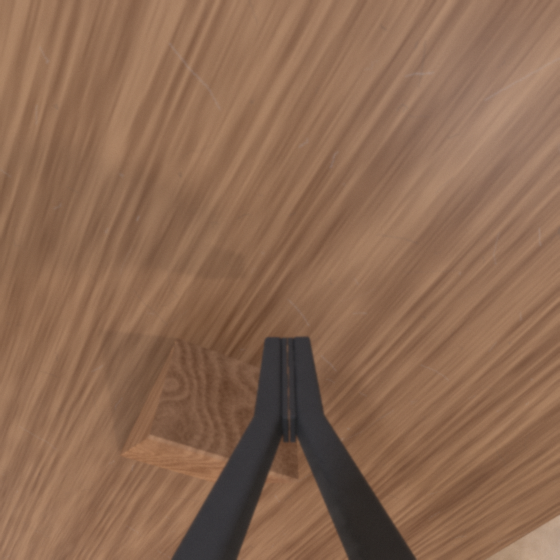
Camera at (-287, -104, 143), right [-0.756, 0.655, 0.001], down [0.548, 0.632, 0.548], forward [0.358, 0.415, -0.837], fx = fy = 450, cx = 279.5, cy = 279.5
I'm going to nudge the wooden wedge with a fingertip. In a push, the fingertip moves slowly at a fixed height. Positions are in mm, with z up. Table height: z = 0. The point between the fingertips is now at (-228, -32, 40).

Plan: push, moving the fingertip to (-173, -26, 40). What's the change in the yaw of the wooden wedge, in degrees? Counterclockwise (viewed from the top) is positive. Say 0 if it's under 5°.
14
